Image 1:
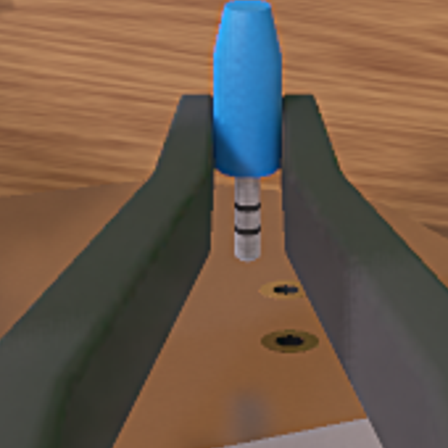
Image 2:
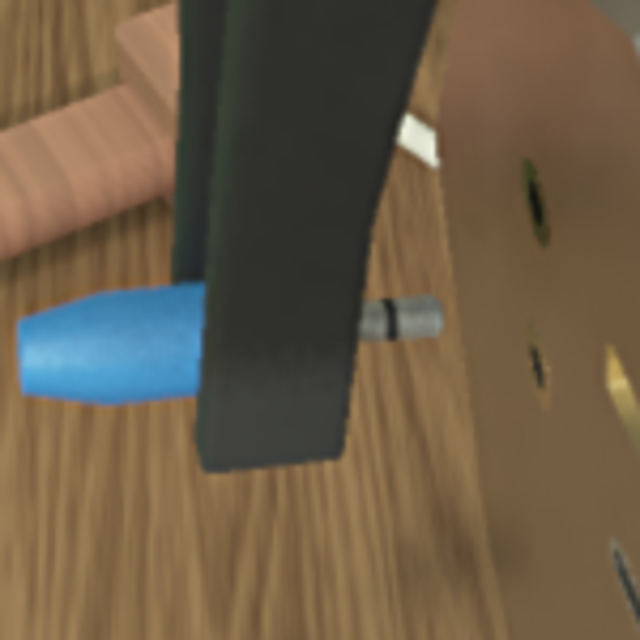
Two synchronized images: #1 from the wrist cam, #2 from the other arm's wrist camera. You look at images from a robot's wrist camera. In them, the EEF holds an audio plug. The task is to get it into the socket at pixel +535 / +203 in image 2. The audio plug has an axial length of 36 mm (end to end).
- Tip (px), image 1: [247, 257]
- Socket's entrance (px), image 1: [289, 341]
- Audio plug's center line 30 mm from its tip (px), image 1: [247, 52]
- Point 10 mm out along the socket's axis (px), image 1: [289, 273]
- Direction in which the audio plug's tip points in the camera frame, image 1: [0.00, 0.93, 0.38]
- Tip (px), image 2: [439, 314]
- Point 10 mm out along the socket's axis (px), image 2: [427, 225]
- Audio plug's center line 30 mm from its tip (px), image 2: [96, 349]
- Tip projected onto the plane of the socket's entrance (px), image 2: [556, 290]
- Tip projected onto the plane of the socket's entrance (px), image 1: [248, 328]

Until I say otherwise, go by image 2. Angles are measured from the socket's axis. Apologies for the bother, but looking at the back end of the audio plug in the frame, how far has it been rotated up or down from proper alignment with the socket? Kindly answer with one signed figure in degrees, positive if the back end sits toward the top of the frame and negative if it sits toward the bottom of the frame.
+6°

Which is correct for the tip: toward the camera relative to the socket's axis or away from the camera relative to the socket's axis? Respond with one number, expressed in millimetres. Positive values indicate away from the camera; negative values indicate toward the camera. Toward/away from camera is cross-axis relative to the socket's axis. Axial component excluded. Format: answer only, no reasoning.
-0.5

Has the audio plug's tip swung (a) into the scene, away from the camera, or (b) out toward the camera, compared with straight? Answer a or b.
a

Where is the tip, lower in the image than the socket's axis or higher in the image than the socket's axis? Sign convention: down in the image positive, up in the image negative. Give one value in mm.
7.6

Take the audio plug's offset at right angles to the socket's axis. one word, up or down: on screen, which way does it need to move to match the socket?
up

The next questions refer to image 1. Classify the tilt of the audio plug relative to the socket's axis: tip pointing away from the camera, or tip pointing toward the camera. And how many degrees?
Away, 7 deg

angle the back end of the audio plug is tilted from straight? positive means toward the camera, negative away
+7°
